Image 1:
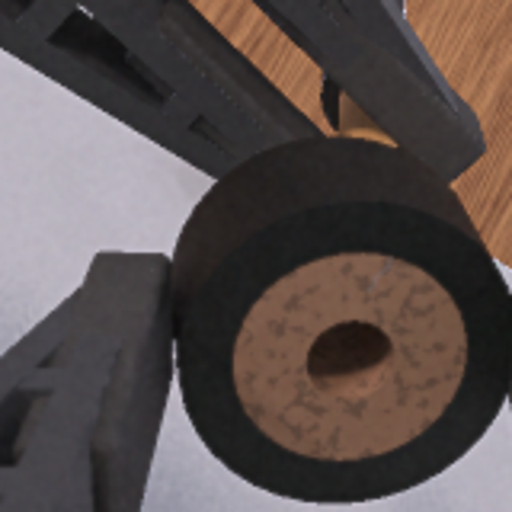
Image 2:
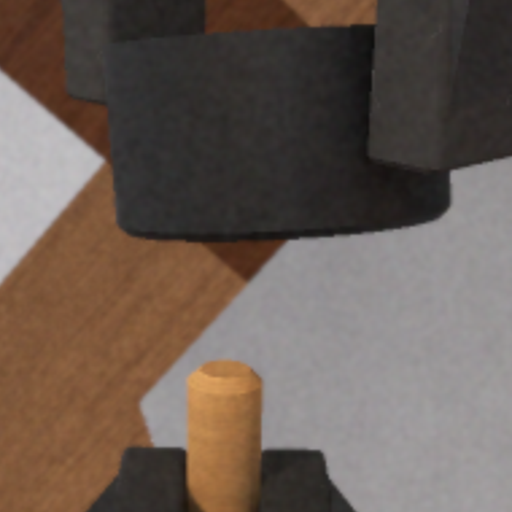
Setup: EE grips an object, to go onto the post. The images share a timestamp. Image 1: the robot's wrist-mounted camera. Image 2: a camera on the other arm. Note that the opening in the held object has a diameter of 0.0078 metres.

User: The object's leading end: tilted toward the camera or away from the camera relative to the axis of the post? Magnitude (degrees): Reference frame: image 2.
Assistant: toward, 9°
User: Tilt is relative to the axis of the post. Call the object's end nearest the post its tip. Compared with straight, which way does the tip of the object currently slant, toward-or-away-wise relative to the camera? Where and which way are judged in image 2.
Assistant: Toward the camera
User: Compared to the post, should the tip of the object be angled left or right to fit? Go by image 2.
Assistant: Left.
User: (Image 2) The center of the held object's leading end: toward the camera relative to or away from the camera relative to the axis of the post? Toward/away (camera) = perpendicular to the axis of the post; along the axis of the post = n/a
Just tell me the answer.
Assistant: toward
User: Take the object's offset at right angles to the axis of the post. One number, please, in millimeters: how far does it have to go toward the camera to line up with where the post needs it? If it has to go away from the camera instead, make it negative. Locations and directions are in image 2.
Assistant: -1 mm
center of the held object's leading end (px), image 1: [324, 280]
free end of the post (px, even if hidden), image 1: [370, 202]
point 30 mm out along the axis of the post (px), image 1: [373, 321]
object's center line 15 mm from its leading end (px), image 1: [349, 355]
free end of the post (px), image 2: [225, 368]
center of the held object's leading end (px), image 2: [282, 222]
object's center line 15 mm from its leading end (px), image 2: [275, 47]
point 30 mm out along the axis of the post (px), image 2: [230, 42]
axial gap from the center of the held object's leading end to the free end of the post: 15 mm
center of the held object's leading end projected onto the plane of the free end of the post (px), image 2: [277, 374]
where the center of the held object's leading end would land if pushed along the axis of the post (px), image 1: [327, 225]
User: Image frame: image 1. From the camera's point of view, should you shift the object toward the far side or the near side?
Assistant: The near side
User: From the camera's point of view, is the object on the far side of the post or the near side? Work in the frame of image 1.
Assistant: The far side
